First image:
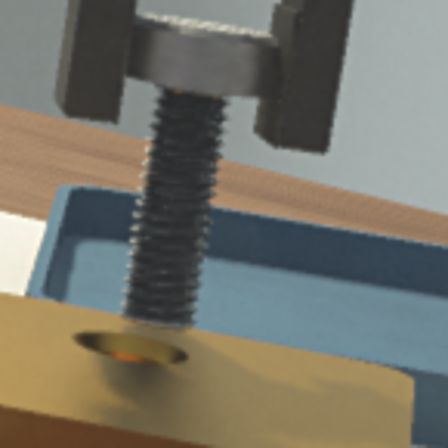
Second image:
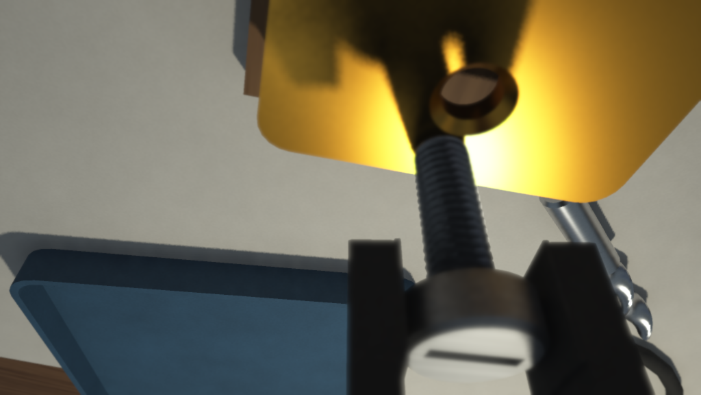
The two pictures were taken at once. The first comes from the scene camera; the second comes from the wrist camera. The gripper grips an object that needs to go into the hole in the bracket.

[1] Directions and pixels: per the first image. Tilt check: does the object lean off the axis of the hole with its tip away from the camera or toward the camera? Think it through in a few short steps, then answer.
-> If it were straight, the object would be seen about 78° from end-on
It's seen about 81° from end-on
Its rear end leans 81 - 78 = 3° away from the camera, so its tip points toward the camera
Answer: Toward

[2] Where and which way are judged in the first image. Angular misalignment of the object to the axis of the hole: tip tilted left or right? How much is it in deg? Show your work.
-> Tip at (156, 322)
30 mm back along its center line: (195, 82)
If it were straight, that would be at (198, 84)
The difference has a component of 3.2 px left
At about 8.17 px/mm, that's 3.2 / 8.17 = 0.4 mm
Its rear end leans asin(0.4 / 30) = 1° that way, so its tip points right
Answer: Right, 1°

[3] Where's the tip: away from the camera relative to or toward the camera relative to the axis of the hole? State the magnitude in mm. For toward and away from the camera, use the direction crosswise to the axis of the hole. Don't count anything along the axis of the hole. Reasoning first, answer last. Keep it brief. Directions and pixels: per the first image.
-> The first image: tip at (156, 322), hole at (130, 347)
The second image: tip at (440, 154), hole at (474, 102)
Let g be the gap along the axis, d the offset away from the first image's camera, and s the offset to the right in the first image
s ≈ 2.7 mm
In the first image it looks 3.6 mm out along the axis: 0.98 g + 0.22 d = 3.6
In the second image it looks 7.1 mm out along the axis: 0.61 g + 0.68 d - 0.4 s = 7.1
Solving: g = 1.2 mm, d = 10.9 mm
Answer: Away, 10.9 mm

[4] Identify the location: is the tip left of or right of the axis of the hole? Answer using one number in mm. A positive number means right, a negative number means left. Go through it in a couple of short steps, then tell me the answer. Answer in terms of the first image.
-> Tip at (156, 322), hole at (130, 347)
Gap along the axis ≈ 1.3 mm
Pushed straight in, it lands at (154, 332)
Its miss has a component of 21.7 px right
Scale that way ≈ 8.14 px/mm
Offset = 21.7 / 8.14 = 2.7 mm
Answer: 2.7
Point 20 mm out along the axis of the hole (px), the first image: (158, 184)
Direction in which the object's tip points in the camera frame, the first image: [-0.15, 0.97, 0.17]
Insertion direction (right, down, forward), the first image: [-0.16, 0.96, 0.22]
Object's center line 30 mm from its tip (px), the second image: (466, 307)
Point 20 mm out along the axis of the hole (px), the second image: (498, 189)
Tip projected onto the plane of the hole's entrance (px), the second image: (440, 150)

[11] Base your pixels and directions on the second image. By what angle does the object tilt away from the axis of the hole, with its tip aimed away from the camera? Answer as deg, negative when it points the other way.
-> -3

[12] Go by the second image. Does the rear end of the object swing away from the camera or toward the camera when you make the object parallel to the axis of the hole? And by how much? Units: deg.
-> Toward, 3°
